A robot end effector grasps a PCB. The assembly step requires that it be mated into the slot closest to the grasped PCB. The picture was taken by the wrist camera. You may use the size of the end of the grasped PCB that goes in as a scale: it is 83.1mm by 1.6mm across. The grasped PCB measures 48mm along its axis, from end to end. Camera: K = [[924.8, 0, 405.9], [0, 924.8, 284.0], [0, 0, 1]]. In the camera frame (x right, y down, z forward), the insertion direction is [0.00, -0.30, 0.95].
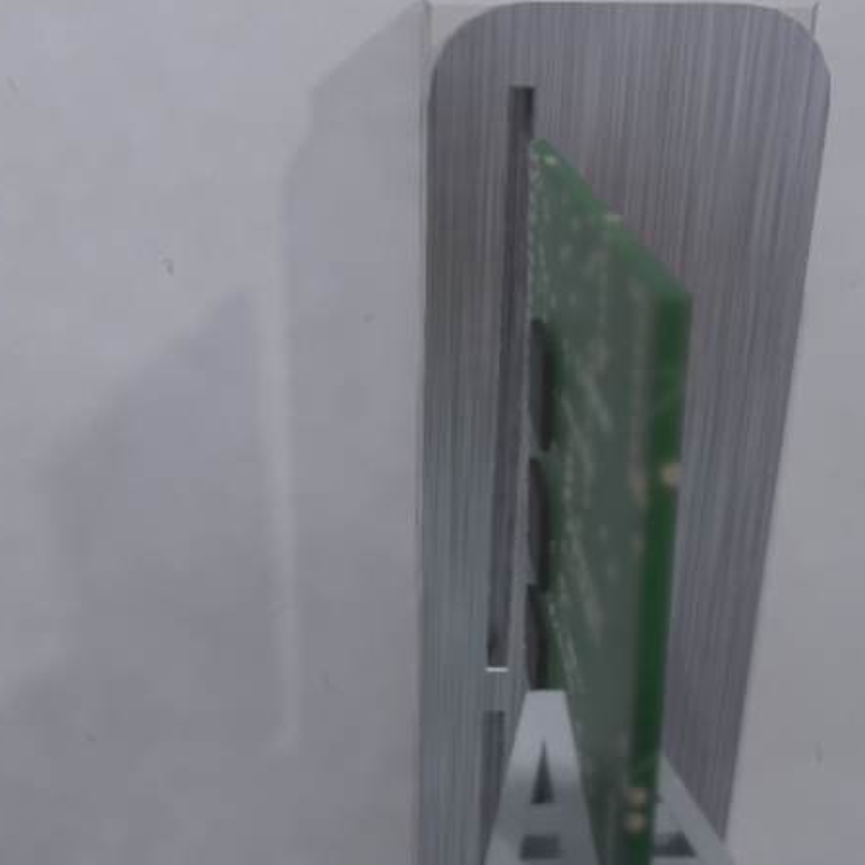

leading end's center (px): (531, 520)
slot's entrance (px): (508, 408)
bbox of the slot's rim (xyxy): [487, 95, 533, 664]
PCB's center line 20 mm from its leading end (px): (560, 642)
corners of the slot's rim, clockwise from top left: (510, 95), (533, 95), (506, 664), (487, 664)
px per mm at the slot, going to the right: 7.5
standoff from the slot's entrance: 24.4 mm
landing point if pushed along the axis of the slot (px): (508, 421)
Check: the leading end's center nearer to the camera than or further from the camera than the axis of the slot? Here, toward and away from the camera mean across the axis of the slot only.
further
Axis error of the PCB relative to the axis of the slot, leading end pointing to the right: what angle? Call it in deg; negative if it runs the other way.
0
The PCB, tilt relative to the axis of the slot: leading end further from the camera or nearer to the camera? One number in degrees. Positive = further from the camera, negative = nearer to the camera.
0
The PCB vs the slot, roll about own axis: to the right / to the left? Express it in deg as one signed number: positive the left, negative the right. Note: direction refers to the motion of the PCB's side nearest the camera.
2
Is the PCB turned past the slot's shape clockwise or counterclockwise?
counterclockwise
